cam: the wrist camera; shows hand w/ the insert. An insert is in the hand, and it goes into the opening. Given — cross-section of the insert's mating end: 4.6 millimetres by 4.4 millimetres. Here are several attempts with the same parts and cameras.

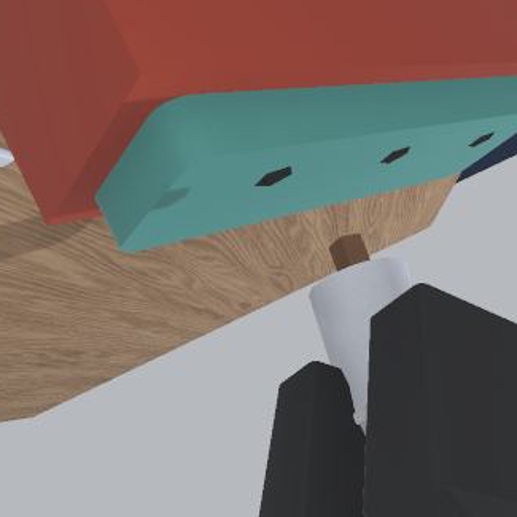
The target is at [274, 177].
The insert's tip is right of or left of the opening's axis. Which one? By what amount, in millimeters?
5 mm right
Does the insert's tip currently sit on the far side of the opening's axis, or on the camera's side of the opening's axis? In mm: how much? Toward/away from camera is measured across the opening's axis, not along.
2 mm to the far side
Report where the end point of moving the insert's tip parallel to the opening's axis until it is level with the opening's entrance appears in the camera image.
[308, 166]

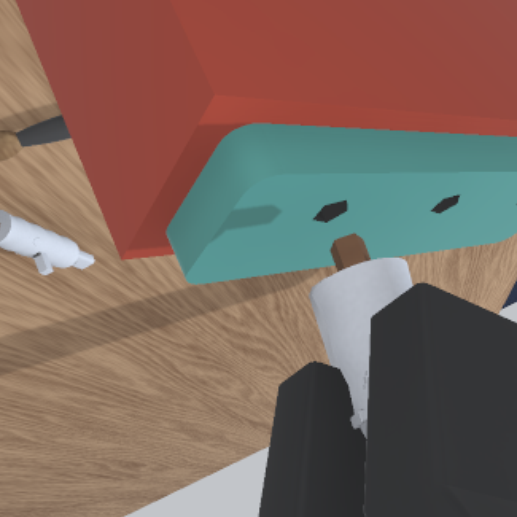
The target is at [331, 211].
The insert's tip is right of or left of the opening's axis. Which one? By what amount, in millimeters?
0 mm
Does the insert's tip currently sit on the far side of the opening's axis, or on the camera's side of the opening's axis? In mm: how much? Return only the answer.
2 mm to the camera's side
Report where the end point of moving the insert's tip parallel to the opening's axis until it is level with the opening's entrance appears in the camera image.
[328, 207]

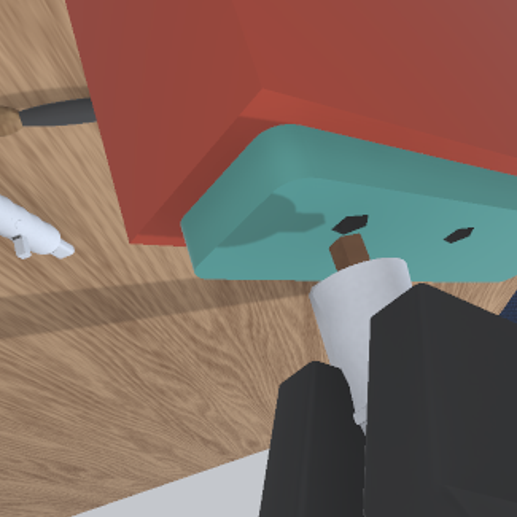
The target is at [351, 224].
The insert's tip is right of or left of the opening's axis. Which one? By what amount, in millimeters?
1 mm left
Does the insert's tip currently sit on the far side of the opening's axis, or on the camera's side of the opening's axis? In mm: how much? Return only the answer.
2 mm to the camera's side
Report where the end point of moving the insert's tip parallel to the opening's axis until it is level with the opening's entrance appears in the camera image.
[339, 223]

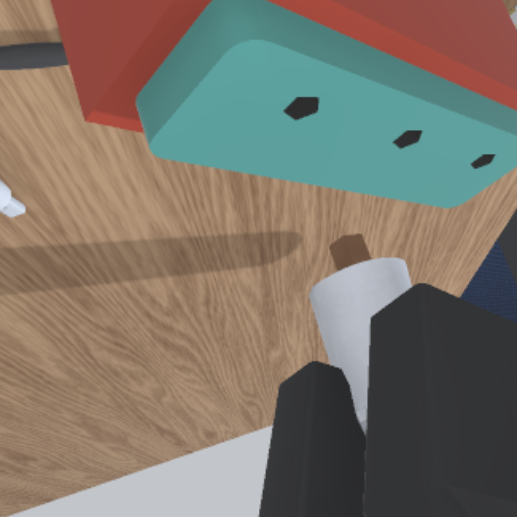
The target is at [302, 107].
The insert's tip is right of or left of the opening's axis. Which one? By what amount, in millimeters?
1 mm left
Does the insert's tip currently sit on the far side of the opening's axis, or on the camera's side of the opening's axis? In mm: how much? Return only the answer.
1 mm to the camera's side
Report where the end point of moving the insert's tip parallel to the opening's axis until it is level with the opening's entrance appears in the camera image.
[294, 105]

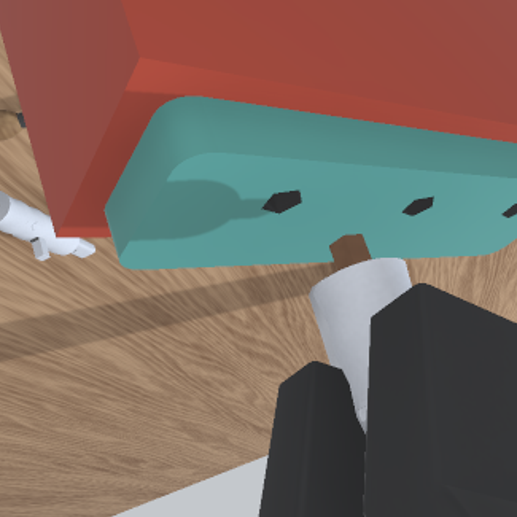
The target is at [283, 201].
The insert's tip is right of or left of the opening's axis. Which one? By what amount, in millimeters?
6 mm right
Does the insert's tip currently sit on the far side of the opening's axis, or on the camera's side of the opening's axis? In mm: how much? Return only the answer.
5 mm to the far side
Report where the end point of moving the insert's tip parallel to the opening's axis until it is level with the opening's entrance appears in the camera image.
[331, 204]

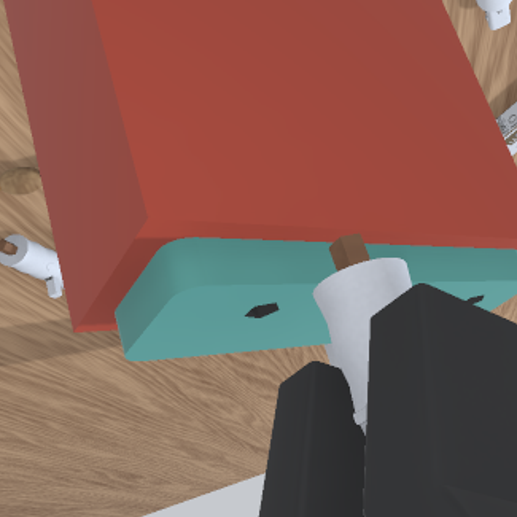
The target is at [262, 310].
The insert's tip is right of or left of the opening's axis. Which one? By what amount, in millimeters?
14 mm right
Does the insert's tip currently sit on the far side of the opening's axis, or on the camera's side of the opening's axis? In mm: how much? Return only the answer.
16 mm to the camera's side
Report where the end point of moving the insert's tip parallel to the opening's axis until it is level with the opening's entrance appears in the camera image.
[345, 239]

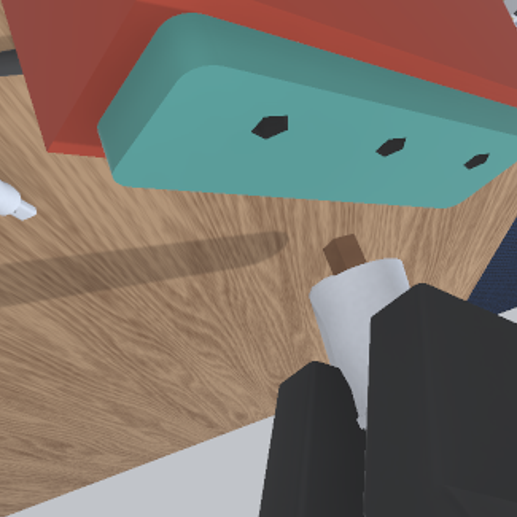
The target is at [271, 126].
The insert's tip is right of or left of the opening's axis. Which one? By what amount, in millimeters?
3 mm right
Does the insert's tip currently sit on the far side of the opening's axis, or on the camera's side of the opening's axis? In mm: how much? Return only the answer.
1 mm to the far side
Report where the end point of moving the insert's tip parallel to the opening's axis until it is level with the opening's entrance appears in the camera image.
[292, 123]

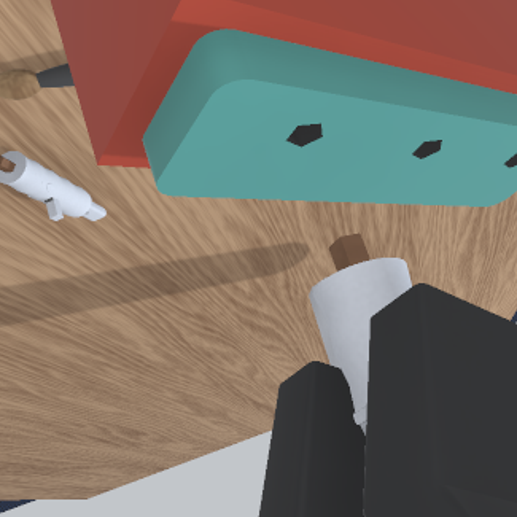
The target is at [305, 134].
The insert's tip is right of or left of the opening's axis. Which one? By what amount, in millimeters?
0 mm
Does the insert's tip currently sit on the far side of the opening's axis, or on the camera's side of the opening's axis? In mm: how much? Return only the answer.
0 mm
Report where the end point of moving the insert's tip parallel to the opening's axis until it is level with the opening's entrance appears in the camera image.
[305, 134]
